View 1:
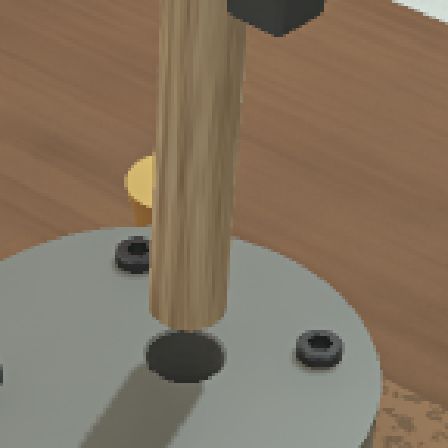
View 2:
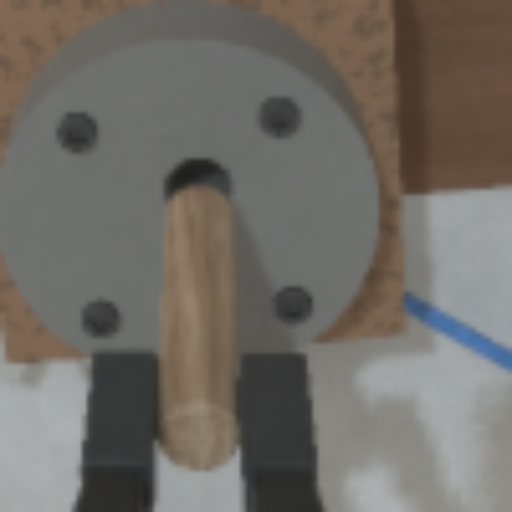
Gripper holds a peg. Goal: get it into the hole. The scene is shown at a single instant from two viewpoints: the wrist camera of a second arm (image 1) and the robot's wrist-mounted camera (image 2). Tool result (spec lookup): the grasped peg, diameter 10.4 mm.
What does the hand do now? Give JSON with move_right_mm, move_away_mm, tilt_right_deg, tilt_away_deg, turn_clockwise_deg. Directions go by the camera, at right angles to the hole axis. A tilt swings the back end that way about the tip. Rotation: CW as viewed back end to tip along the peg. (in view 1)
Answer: {"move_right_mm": 0.0, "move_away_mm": 0.0, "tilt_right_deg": 0, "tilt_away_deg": 0, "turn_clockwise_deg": 0}
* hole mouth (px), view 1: (185, 354)
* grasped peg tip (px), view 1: (187, 310)
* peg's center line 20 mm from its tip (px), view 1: (193, 192)
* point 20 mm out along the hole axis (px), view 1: (191, 242)
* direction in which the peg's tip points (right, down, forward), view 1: [0.09, 0.71, 0.69]
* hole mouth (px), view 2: (199, 189)
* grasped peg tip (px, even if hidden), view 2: (199, 213)
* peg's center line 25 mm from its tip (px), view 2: (199, 291)
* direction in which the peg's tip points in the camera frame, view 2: [0.00, -0.31, 0.95]
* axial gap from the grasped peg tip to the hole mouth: 8.1 mm
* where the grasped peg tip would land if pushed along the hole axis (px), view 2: (199, 190)
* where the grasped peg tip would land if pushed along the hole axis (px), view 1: (184, 355)
